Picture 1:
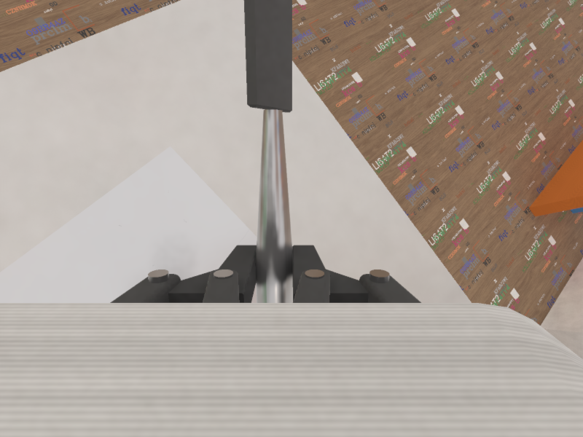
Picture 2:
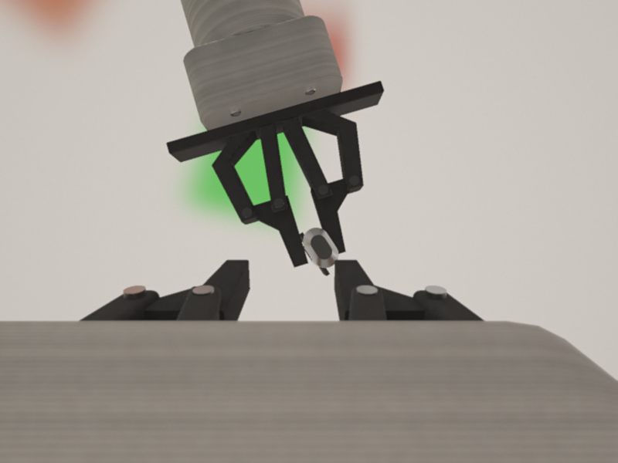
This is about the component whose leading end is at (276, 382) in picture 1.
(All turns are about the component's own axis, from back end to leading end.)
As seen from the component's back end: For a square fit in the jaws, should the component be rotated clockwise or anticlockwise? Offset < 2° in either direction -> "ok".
anticlockwise
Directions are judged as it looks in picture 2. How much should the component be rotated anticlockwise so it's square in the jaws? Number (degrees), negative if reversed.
-16
